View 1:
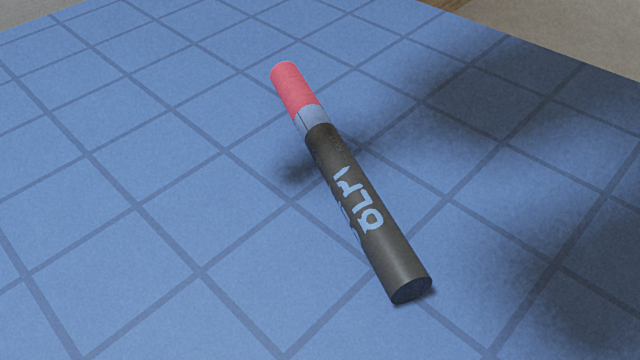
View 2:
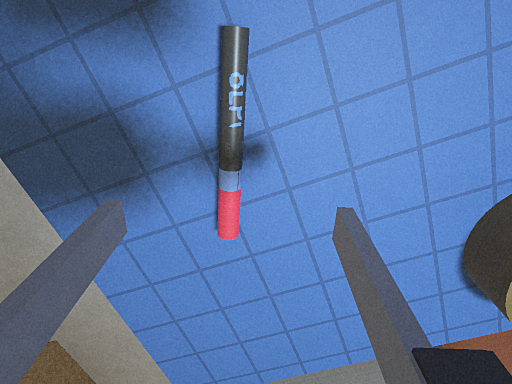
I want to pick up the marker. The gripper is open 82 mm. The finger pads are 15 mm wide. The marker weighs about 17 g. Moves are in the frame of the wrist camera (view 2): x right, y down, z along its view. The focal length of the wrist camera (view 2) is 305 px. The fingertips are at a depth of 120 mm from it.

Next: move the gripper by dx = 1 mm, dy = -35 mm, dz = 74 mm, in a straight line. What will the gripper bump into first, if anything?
Nothing

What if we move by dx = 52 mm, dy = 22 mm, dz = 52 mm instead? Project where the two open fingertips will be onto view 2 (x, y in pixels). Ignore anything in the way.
(256, 247) and (402, 252)

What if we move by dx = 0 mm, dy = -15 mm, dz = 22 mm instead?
(146, 180) and (321, 185)

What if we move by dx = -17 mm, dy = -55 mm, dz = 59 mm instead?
(140, 113) and (279, 118)

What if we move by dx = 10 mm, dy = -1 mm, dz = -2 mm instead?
(150, 212) and (362, 219)

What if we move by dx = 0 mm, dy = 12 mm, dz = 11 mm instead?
(136, 240) and (327, 246)

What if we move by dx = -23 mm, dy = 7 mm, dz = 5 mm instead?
(75, 231) and (275, 238)

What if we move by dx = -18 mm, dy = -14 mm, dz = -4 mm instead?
(74, 179) and (290, 186)

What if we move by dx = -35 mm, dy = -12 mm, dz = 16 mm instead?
(62, 184) and (246, 190)
